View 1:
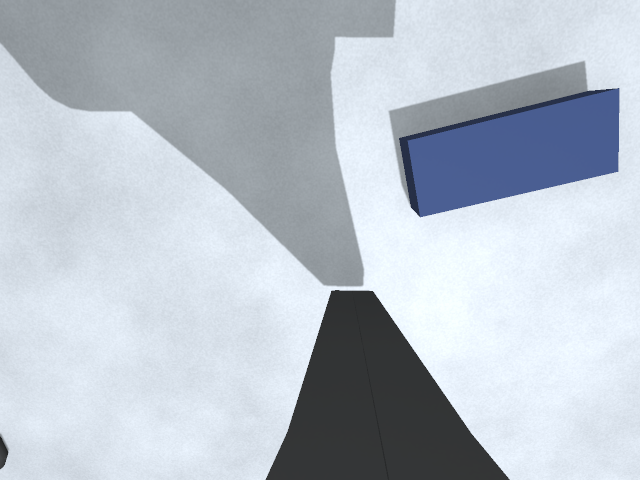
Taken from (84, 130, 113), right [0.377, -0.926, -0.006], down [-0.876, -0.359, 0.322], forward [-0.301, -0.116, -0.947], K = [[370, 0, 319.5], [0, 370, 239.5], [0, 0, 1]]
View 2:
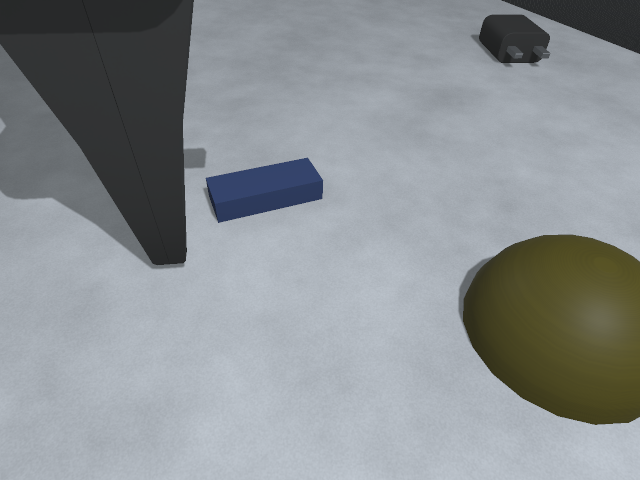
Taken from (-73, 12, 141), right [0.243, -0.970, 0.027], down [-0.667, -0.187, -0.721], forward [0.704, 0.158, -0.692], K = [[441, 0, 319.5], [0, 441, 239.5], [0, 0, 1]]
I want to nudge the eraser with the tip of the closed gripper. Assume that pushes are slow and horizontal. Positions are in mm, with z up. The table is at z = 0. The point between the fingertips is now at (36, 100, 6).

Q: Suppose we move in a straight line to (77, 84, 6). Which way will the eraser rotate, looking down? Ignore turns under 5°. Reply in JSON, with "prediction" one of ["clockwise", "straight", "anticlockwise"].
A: {"prediction": "clockwise"}

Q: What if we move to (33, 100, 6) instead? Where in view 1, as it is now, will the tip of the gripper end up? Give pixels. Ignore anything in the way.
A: (347, 305)
